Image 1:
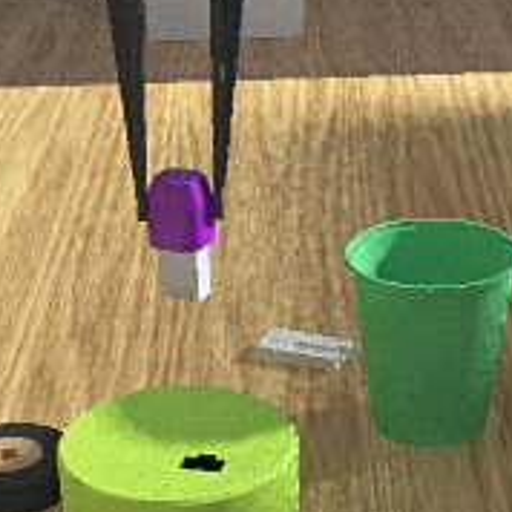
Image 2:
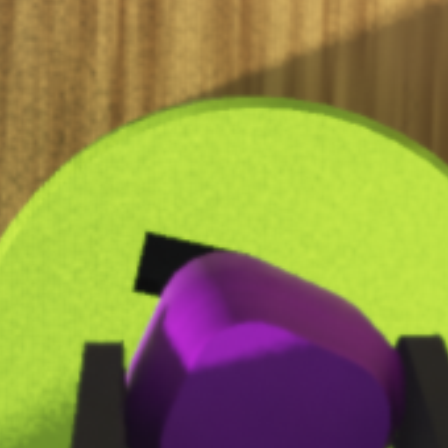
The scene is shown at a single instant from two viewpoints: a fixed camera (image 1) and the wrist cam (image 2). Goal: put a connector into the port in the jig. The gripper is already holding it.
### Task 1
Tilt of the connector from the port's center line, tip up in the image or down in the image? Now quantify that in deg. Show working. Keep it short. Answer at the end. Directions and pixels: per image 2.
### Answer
Tip at [237, 333]
30 mm back along its center line: [271, 422]
If it were straight, that would be at [273, 417]
The difference has a component of 4.7 px down in the image
At about 16.9 px/mm, that's 4.7 / 16.9 = 0.3 mm
Its rear end leans asin(0.3 / 30) = 1° that way, so its tip points up in the image
Final answer: Up, 1°
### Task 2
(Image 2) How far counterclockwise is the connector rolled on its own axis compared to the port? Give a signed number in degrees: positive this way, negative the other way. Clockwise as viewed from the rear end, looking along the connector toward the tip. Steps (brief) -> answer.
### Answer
Across its tip, its midline runs from [214, 384] to [261, 282]
Matched to the port, that would run from [225, 387] to [250, 279]
So it's rolled about 12° clockwise
Final answer: -12
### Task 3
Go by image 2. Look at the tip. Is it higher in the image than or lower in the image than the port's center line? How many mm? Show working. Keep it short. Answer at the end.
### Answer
Tip at [237, 333], port at [191, 272]
Gap along the axis ≈ 52.6 mm
Pushed straight in, it lands at [205, 257]
Its miss has a component of 15.2 px up in the image
Scale that way ≈ 8.79 px/mm
Offset = 15.2 / 8.79 = 1.7 mm
Final answer: Higher, 1.7 mm
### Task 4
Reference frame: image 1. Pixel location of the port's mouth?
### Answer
[202, 464]
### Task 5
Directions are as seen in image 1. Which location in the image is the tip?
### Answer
[185, 295]
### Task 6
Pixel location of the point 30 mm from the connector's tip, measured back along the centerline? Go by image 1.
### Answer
[178, 186]
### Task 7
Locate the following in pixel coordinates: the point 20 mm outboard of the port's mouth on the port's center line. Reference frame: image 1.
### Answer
[198, 401]
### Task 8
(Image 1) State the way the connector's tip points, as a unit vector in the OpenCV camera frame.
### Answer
[0.04, 0.86, 0.50]
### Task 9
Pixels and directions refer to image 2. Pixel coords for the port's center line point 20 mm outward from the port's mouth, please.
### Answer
[198, 297]
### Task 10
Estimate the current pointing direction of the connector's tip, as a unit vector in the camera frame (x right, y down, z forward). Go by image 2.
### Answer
[-0.05, -0.06, 1.00]
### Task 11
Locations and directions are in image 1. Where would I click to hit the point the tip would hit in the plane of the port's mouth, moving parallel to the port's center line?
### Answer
[196, 467]
